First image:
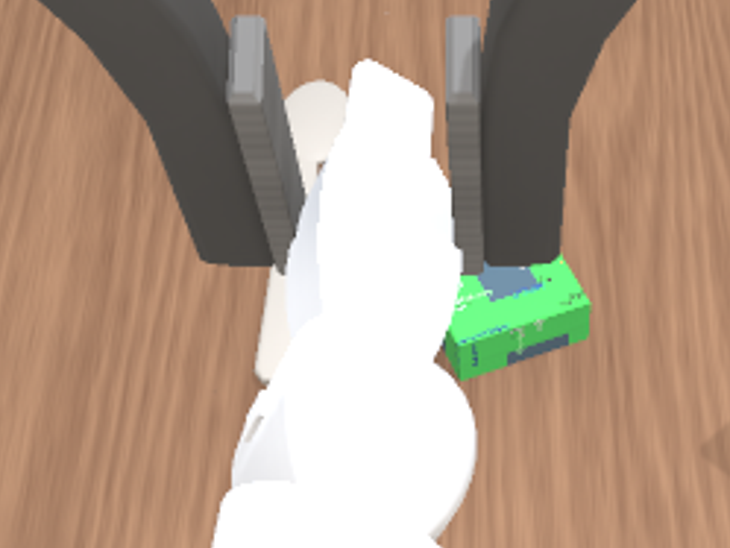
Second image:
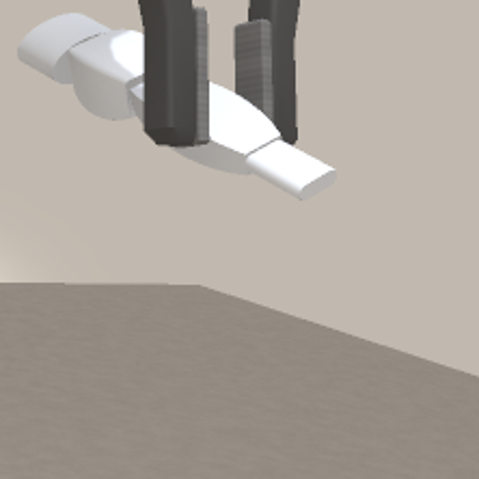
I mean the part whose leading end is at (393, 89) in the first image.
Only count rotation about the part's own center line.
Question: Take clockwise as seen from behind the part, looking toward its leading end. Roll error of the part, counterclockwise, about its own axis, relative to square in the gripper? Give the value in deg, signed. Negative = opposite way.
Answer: -30.4

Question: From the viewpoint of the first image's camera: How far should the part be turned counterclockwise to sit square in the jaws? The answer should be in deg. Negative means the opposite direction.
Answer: 30.4

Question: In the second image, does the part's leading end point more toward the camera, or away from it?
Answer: toward

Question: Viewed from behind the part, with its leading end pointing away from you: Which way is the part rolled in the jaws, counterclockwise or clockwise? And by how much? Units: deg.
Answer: clockwise, 30.4 degrees
